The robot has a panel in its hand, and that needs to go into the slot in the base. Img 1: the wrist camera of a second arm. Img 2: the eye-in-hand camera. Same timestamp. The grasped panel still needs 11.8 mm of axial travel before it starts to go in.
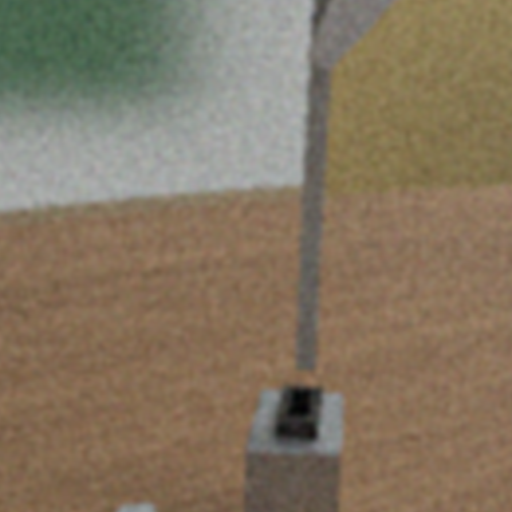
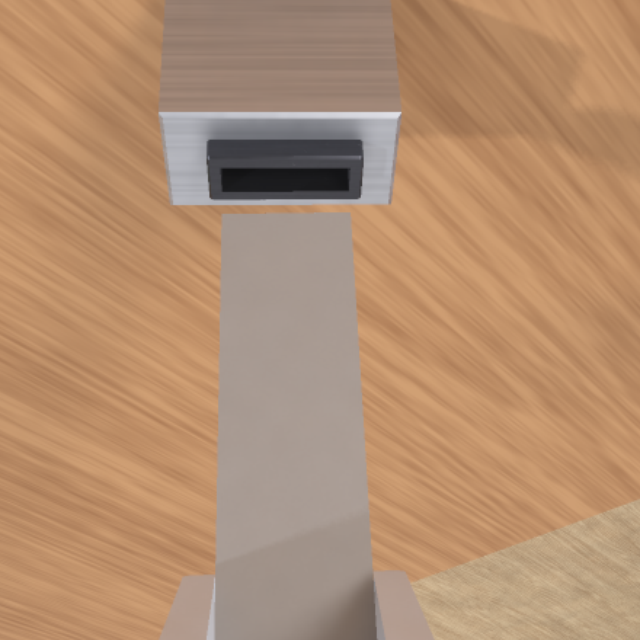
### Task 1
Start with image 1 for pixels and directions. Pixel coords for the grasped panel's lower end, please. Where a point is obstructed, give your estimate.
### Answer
(306, 357)
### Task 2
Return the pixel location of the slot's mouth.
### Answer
(299, 402)
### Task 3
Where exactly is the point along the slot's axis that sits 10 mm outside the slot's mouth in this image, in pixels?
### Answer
(301, 363)
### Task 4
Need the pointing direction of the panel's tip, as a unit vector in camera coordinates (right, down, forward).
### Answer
[-0.07, 0.93, 0.35]
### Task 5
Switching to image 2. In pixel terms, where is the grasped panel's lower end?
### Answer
(286, 222)
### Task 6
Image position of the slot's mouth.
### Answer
(285, 179)
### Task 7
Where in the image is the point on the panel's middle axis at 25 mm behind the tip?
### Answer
(288, 333)
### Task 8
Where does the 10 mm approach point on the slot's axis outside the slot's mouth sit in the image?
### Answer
(286, 220)
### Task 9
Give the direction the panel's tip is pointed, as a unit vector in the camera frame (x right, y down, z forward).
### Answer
[-0.03, -0.87, 0.49]
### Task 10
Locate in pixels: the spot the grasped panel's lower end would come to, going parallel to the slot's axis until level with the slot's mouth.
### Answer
(285, 174)
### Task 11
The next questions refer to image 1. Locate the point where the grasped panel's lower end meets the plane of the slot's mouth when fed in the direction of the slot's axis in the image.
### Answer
(304, 402)
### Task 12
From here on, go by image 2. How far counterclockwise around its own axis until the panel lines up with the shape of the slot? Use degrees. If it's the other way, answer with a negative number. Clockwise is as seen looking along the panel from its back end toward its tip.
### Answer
-1
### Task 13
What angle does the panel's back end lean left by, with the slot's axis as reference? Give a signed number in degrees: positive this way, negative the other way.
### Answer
0
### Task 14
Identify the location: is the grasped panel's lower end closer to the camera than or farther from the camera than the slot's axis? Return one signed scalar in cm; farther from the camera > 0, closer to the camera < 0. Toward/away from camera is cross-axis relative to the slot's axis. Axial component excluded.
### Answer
-0.1
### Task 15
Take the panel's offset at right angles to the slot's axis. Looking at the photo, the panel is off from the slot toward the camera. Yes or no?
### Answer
Yes
